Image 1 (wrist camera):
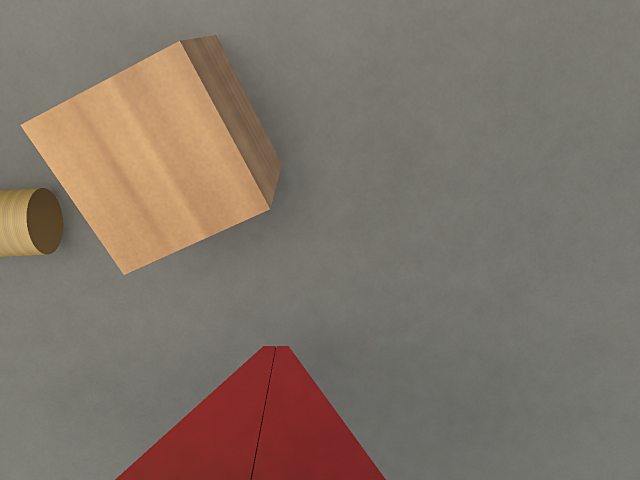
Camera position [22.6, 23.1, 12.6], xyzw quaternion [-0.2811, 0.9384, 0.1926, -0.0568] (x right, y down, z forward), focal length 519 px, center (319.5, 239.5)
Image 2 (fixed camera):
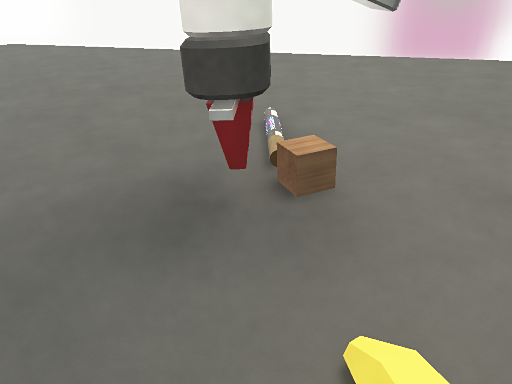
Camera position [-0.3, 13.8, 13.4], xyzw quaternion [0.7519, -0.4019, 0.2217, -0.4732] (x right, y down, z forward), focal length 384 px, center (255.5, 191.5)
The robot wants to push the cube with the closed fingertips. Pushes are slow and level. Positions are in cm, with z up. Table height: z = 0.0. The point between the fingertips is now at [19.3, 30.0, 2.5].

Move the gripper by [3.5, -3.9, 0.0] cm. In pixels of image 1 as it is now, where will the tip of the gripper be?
[226, 149]

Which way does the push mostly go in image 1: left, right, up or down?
up

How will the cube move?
It slides, and turns counterclockwise by about 40° (seen from above).

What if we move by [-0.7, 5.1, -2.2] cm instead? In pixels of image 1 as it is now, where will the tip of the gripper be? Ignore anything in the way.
[216, 443]
